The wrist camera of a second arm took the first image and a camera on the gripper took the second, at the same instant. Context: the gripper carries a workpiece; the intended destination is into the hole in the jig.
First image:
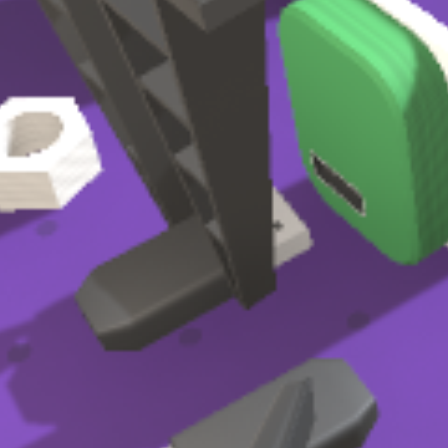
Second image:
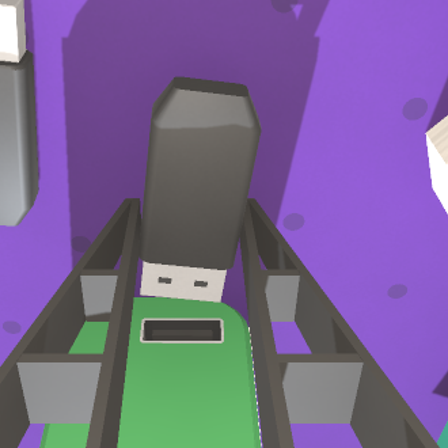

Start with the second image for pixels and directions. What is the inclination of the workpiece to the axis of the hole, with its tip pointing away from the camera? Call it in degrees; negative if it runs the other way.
-3

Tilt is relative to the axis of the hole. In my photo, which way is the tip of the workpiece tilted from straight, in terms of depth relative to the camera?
Toward the camera

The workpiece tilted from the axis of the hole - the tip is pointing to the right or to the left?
left

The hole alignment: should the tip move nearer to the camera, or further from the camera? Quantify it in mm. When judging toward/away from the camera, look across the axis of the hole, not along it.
0.1 mm further
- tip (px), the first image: [291, 213]
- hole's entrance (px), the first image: [337, 184]
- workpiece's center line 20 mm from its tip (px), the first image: [211, 256]
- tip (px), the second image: [180, 290]
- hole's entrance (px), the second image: [182, 330]
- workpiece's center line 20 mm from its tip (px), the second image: [191, 217]
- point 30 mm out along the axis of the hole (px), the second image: [180, 232]
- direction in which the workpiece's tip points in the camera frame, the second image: [-0.12, 0.83, 0.55]
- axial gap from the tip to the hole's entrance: 13.2 mm
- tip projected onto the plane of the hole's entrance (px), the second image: [181, 330]
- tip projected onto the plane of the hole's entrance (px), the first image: [338, 184]
